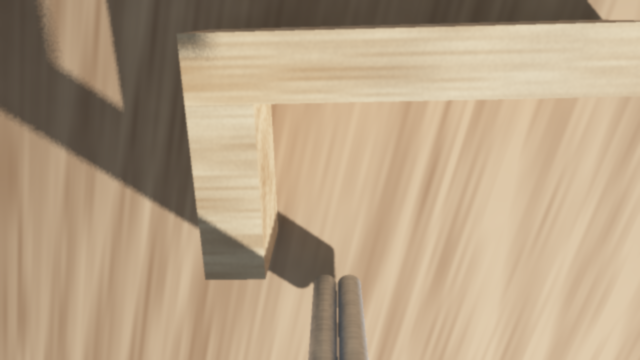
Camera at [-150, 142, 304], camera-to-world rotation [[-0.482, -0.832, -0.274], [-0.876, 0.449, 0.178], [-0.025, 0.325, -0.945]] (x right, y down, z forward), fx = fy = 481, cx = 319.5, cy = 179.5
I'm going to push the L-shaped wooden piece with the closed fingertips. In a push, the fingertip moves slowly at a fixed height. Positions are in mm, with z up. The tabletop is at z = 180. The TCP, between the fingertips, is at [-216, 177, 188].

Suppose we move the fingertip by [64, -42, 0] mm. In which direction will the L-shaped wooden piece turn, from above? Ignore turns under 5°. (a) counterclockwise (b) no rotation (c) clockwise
b

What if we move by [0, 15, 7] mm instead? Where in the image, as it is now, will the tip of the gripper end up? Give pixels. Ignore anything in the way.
[287, 336]
